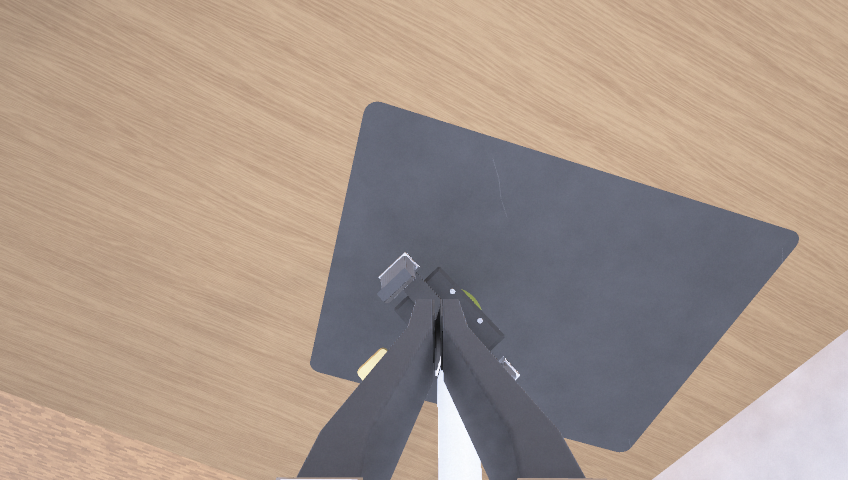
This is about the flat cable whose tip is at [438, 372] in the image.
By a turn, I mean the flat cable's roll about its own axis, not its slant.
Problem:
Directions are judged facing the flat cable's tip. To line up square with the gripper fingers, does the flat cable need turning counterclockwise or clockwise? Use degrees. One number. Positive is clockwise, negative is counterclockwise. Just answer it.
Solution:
15

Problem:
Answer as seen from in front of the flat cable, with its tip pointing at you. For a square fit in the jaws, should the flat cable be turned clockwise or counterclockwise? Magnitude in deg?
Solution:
Clockwise, 15°

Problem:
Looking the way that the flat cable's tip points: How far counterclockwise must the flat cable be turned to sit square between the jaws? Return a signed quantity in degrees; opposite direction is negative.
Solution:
15
